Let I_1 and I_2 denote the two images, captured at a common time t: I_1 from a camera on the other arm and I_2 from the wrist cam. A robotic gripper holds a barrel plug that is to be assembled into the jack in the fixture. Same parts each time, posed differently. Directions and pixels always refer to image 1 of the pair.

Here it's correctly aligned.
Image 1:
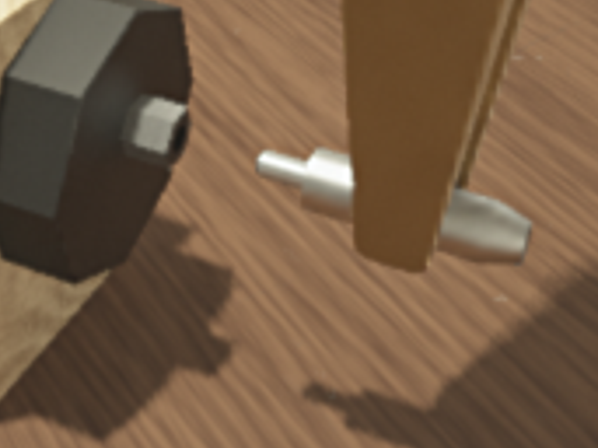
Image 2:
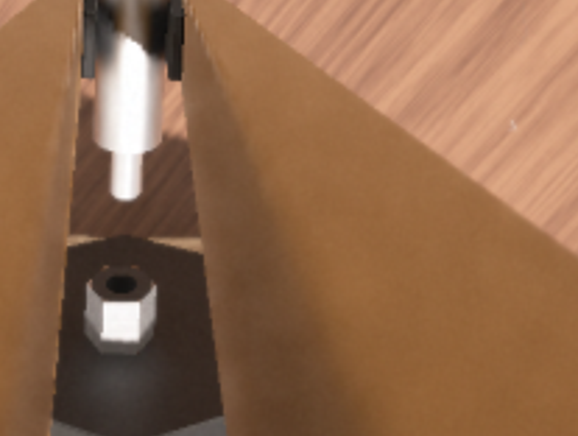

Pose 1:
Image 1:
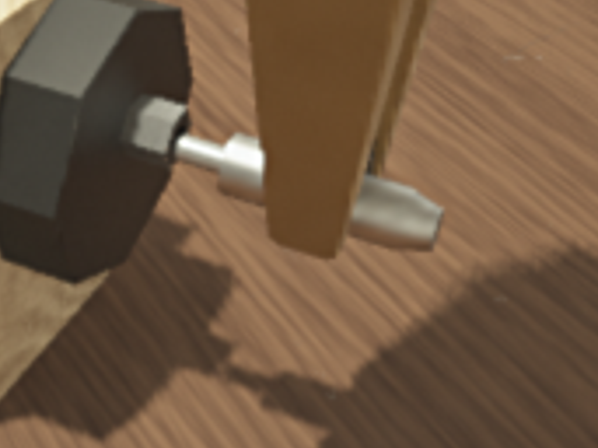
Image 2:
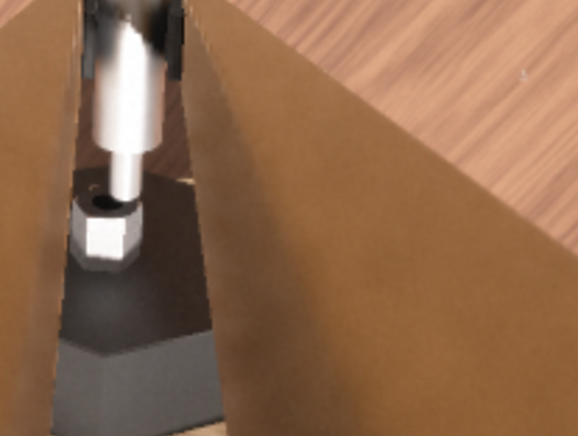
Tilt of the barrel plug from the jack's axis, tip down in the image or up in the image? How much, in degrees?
Up, 1°
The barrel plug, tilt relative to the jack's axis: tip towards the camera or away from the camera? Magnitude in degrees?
Towards, 2°
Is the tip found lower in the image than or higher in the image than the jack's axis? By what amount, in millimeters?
Lower, 1.7 mm
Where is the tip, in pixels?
[179, 147]
